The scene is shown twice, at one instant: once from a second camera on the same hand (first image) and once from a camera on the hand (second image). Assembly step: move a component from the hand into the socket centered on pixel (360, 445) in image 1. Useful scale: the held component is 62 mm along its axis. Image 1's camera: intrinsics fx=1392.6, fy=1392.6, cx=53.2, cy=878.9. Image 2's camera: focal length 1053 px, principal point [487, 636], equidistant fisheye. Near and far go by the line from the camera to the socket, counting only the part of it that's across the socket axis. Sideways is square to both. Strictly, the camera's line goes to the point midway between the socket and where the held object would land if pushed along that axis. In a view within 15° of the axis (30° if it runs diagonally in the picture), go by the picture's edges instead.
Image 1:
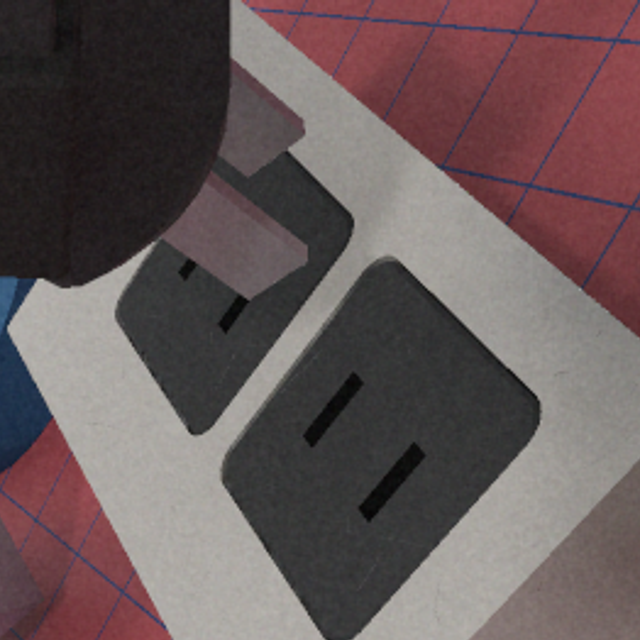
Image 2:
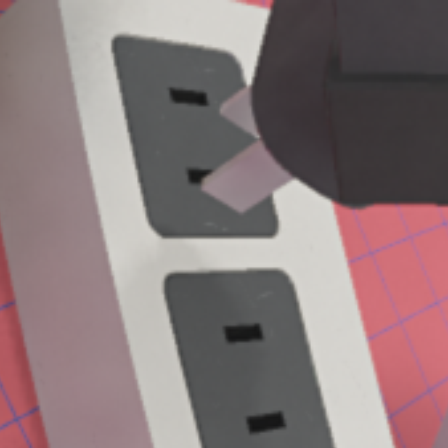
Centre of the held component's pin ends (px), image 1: [279, 212]
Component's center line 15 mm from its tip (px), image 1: [153, 113]
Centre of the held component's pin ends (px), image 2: [229, 159]
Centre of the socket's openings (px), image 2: [197, 136]
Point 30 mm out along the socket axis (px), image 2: [358, 41]
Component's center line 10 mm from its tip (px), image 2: [283, 121]
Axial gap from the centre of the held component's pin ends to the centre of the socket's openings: 0.0142 m
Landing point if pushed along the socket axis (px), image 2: [157, 202]
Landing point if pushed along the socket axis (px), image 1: [389, 293]

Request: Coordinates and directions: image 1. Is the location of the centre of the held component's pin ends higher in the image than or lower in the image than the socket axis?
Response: Higher

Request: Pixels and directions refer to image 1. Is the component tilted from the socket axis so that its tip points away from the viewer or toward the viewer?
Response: Away

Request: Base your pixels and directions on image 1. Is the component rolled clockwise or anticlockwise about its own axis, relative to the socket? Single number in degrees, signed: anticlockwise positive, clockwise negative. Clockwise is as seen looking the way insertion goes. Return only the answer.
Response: -31

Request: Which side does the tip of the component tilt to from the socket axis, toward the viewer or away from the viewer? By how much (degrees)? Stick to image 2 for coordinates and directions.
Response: 0 degrees

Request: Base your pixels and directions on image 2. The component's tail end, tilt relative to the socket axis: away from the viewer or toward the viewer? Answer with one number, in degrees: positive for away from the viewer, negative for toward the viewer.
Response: 0
